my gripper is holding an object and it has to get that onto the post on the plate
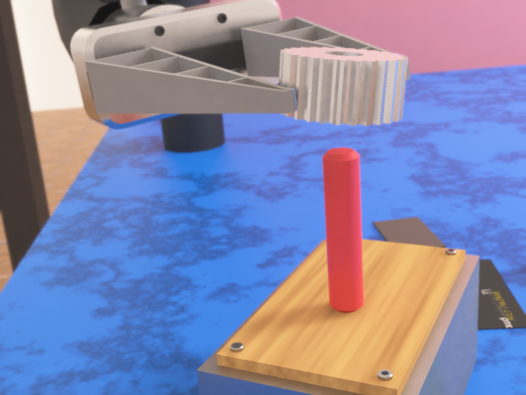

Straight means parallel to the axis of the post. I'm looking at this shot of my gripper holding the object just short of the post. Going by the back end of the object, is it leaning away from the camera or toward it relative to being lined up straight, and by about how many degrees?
Away from the camera, 2°
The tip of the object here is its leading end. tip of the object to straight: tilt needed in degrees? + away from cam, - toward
+2°
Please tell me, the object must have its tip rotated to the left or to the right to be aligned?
To the right.
